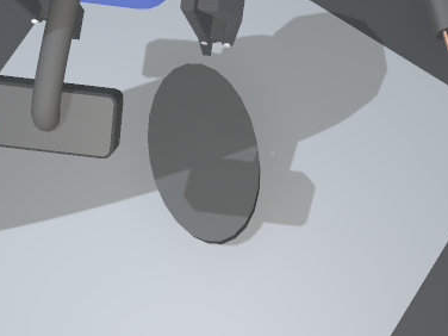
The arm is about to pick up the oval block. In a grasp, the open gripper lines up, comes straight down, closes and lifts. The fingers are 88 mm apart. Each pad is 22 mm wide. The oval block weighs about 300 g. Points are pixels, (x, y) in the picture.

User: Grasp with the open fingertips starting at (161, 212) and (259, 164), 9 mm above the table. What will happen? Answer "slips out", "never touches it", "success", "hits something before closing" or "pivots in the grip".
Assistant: hits something before closing
